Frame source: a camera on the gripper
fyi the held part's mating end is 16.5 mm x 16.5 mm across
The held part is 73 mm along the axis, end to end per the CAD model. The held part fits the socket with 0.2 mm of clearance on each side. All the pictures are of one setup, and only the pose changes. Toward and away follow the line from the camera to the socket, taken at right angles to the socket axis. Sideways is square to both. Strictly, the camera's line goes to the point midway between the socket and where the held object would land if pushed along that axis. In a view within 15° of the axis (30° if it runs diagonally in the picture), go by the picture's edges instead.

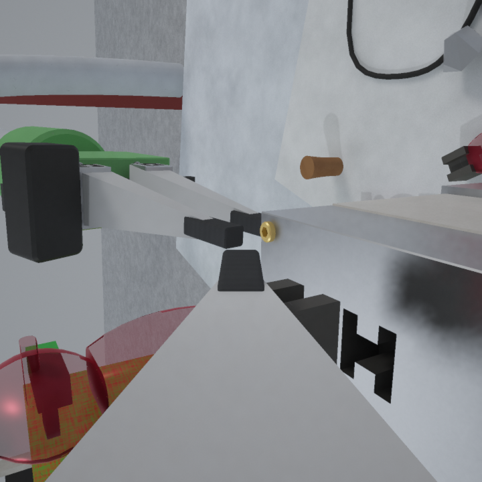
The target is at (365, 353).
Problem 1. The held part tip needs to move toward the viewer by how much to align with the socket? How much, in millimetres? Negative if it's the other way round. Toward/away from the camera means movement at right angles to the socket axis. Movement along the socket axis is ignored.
-4.7

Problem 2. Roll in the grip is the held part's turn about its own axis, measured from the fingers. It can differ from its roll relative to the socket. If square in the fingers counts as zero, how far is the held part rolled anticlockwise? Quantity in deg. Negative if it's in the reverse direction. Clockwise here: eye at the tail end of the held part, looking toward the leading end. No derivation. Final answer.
0.0

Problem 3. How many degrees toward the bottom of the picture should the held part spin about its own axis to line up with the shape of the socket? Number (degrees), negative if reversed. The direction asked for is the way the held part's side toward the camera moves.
0.0

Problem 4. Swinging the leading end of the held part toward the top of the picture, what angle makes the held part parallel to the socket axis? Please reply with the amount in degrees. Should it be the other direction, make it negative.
-1.2

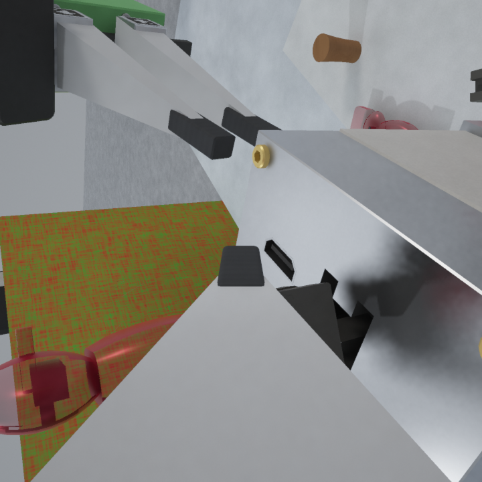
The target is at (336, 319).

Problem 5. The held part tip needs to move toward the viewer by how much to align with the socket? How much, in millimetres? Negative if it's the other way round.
-2.0

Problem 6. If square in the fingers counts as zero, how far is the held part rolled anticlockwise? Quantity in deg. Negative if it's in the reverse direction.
19.7

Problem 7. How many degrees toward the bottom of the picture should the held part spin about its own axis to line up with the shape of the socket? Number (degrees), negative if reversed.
40.3

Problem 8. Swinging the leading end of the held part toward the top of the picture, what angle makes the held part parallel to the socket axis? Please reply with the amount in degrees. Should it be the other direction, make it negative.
0.0
